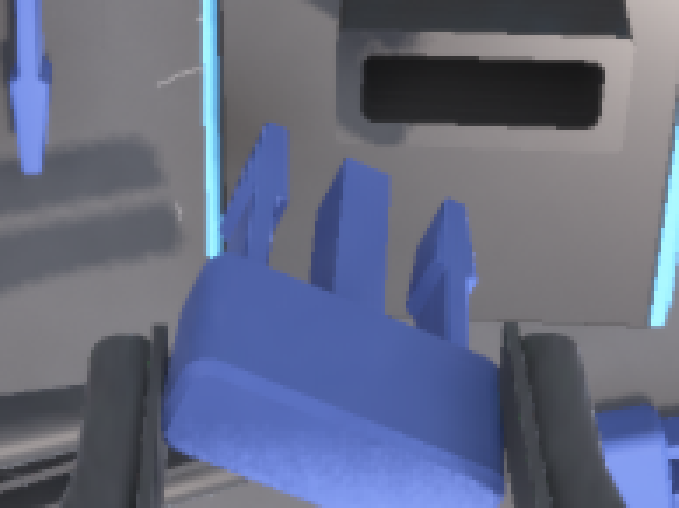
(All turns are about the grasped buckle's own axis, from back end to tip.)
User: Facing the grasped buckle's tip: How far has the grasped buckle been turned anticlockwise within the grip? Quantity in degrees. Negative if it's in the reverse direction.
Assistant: +24

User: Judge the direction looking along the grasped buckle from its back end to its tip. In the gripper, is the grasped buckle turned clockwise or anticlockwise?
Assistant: Clockwise

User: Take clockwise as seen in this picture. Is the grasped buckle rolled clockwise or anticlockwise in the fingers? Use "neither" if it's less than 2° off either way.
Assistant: Clockwise
